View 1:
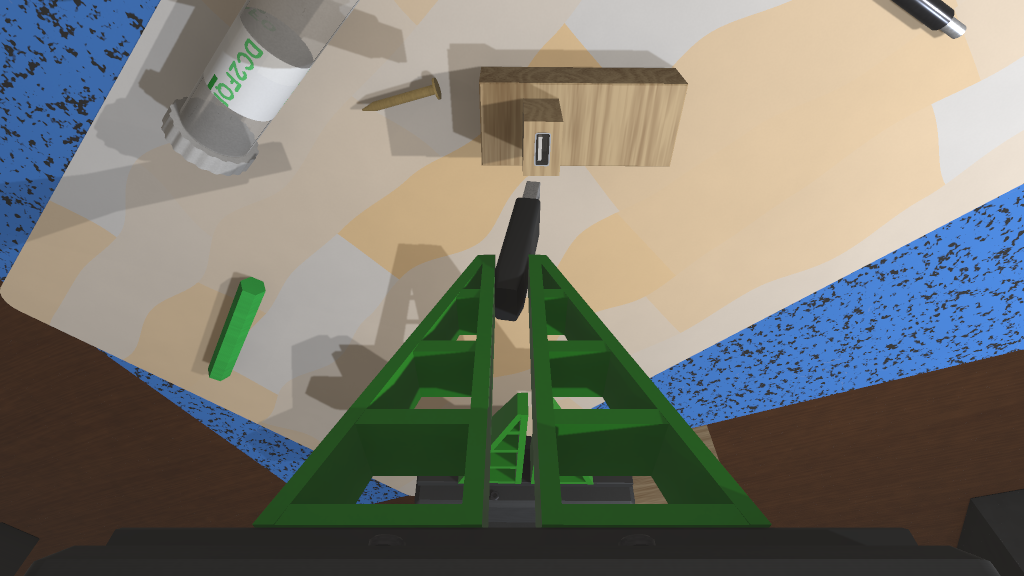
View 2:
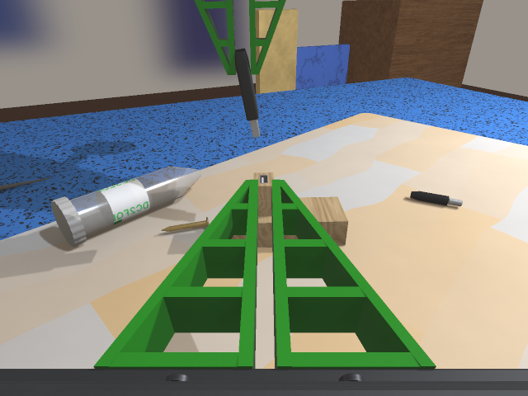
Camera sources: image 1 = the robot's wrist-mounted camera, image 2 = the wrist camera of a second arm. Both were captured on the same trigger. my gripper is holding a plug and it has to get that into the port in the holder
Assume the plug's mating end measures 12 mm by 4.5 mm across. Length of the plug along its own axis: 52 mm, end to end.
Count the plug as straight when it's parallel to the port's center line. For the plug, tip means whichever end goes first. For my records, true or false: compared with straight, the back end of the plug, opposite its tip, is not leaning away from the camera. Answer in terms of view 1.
False
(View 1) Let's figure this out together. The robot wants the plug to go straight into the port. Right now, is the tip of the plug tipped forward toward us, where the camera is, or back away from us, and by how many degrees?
Forward toward us, 2 degrees.
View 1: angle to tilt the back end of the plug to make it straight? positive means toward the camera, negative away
+2°
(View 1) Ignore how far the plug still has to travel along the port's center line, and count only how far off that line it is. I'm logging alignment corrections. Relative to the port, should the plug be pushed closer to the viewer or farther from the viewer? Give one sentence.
It should be pushed closer to the viewer.
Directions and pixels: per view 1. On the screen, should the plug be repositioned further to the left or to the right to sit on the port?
It should be repositioned further to the right.
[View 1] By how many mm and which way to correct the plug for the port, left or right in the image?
4.7 mm right
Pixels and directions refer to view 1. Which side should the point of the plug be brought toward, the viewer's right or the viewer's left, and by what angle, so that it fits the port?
The viewer's left, 10°
